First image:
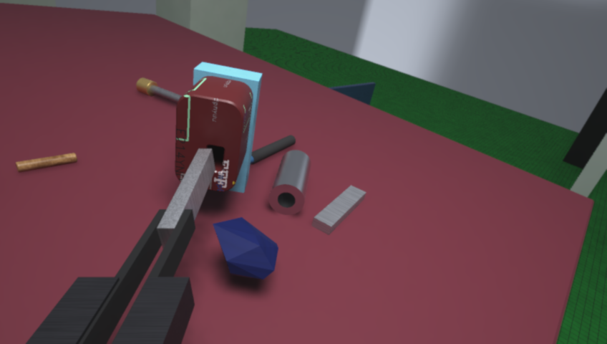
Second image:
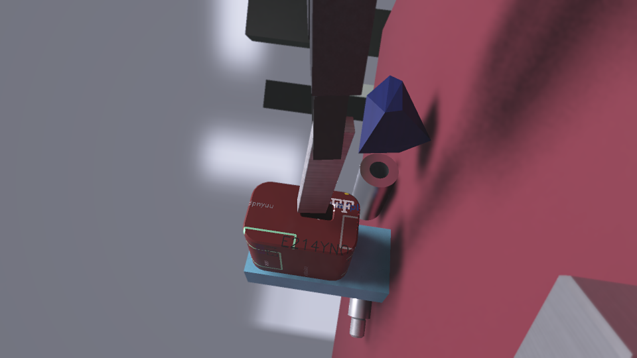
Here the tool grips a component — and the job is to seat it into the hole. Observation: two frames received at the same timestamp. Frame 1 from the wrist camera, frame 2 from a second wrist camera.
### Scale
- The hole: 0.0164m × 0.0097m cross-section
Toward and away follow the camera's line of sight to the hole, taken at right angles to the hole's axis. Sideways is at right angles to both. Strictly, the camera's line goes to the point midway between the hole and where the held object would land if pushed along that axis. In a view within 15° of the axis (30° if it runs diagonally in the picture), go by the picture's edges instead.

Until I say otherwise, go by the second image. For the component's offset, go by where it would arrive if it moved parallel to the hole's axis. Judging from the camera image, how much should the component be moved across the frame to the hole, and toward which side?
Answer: 3 mm toward the right
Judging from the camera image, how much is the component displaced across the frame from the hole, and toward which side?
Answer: 3 mm toward the left
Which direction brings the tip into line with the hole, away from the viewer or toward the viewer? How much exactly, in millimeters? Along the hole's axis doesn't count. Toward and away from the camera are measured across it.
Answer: away, 2 mm
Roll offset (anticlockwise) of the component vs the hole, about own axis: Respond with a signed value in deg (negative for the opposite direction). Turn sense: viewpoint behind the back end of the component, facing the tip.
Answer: 11
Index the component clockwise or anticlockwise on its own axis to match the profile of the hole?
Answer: clockwise
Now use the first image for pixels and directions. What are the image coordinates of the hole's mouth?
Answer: [214, 159]
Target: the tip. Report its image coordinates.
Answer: [207, 159]
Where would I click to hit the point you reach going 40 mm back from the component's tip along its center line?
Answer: [185, 205]
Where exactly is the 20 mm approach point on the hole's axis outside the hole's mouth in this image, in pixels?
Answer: [206, 175]
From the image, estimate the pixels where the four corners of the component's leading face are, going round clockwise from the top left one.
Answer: [198, 148], [211, 148], [215, 170], [202, 169]
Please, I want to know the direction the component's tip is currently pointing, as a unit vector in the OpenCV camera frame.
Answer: [0.02, -0.56, 0.83]
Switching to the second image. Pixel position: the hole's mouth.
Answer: [317, 209]
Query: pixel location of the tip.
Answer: [311, 206]
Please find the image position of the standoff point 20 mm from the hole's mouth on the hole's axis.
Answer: [319, 189]
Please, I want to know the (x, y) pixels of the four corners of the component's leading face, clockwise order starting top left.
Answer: [297, 199], [325, 200], [325, 213], [297, 212]
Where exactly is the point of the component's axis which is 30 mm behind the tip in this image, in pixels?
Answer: [320, 173]
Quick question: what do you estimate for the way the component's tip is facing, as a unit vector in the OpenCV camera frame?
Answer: [-0.15, 0.53, 0.83]
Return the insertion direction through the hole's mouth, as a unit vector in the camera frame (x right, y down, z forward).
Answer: [-0.05, 0.55, 0.84]
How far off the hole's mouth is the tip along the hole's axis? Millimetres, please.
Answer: 8 mm
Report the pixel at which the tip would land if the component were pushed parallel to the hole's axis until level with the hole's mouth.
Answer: [311, 213]
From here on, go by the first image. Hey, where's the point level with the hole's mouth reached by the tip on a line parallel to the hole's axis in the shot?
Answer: [210, 153]
